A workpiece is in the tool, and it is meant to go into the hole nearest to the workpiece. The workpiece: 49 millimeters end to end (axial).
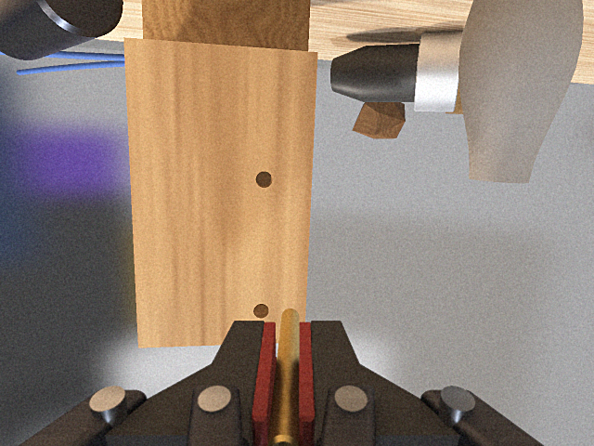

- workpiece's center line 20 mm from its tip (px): (288, 352)
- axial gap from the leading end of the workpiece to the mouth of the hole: 24.9 mm
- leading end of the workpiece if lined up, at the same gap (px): (265, 350)
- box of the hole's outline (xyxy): [253, 303, 268, 318]
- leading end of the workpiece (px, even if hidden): (290, 316)
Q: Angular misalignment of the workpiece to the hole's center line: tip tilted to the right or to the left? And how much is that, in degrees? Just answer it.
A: 7° right
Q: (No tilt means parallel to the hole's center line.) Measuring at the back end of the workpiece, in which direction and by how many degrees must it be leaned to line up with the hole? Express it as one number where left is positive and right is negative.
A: -7°
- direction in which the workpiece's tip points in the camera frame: [0.00, -0.16, 0.99]
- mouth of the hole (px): (261, 311)
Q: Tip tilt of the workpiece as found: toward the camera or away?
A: As found, the tip is tilted 4° away from the camera.
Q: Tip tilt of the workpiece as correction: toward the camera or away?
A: As correction, the tip should be tilted 4° toward the camera.
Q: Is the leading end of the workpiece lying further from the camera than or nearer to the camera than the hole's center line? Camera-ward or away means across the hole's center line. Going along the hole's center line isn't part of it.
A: nearer
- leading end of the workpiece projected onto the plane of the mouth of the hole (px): (281, 282)
